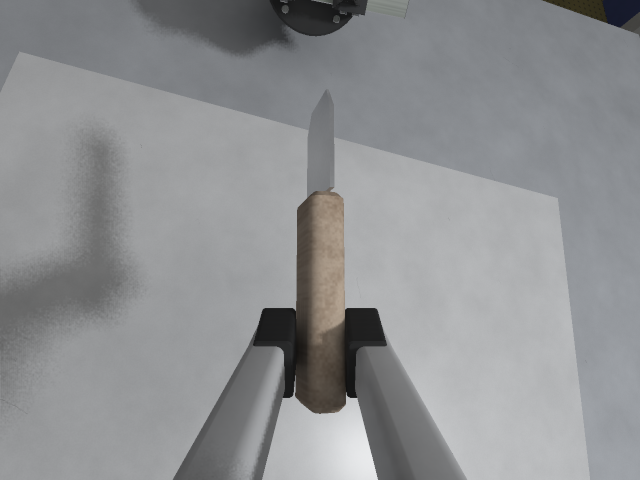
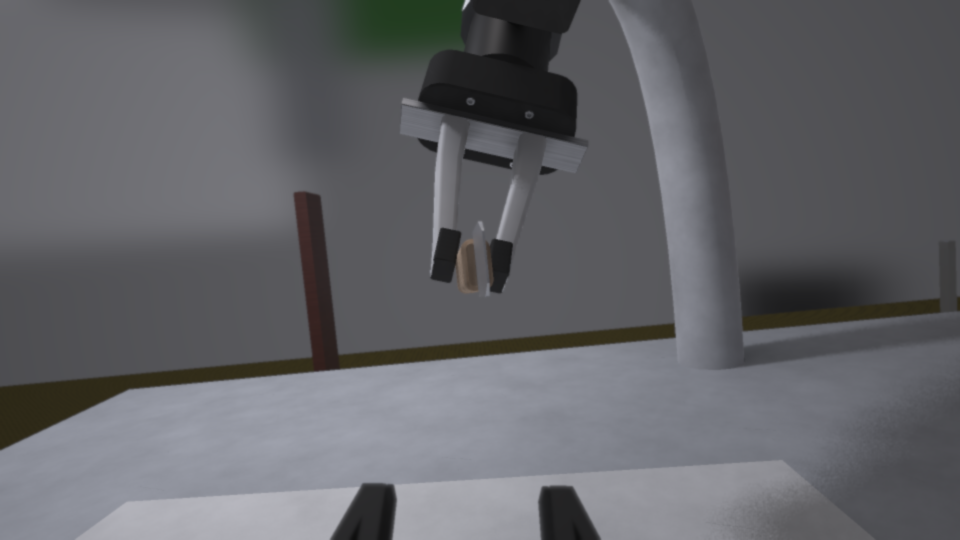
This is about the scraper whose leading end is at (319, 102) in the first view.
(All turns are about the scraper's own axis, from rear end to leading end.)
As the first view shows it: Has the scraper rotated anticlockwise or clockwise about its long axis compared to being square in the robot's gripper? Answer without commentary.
Clockwise
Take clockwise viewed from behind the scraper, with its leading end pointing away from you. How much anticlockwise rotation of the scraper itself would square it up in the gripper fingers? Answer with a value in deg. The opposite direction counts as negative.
17
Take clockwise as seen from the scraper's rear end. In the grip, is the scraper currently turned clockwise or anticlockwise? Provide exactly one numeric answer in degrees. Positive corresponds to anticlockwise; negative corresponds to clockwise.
-17
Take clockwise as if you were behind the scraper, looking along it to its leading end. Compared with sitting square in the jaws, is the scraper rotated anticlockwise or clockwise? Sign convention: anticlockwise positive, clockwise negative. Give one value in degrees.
-17
